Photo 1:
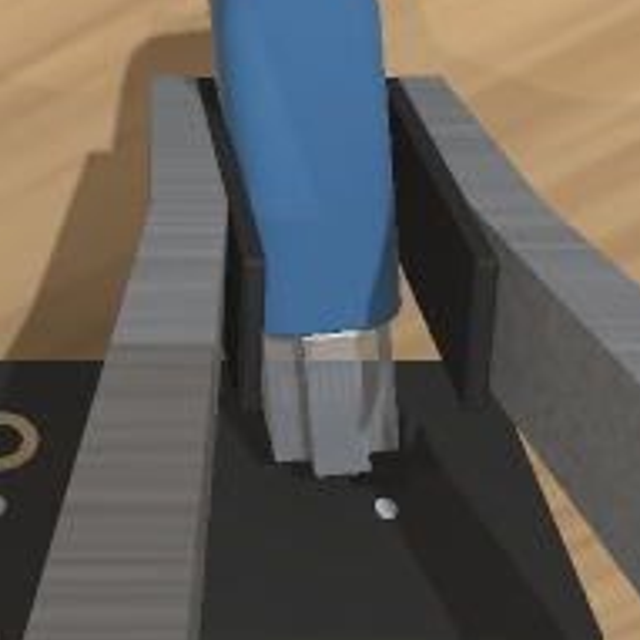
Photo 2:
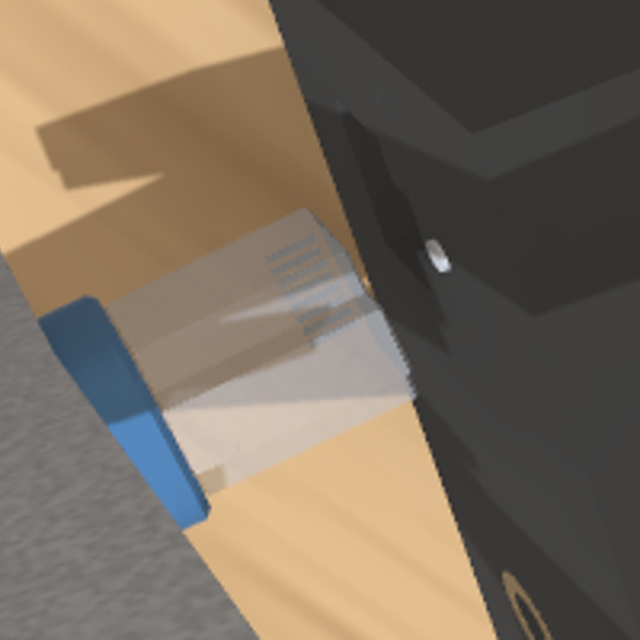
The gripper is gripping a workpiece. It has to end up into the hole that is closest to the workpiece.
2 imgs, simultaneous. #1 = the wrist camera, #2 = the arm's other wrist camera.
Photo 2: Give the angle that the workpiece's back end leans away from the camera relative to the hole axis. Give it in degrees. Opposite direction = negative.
3

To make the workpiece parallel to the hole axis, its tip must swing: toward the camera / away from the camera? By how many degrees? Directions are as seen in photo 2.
Away, 3 deg

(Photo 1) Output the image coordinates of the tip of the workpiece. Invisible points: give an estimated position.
(330, 432)

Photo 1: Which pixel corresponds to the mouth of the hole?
(368, 442)

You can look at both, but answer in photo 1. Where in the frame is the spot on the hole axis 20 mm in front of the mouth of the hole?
(372, 263)

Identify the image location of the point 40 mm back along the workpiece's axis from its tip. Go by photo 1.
(296, 51)

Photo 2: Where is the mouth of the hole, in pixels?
(381, 193)

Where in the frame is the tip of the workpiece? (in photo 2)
(362, 299)

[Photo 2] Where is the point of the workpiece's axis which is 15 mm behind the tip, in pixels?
(153, 400)

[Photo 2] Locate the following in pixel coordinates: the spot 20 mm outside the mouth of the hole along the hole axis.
(96, 305)

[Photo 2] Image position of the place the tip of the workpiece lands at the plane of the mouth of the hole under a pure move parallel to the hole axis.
(425, 274)

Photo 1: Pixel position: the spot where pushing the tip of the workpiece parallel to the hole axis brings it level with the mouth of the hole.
(329, 469)
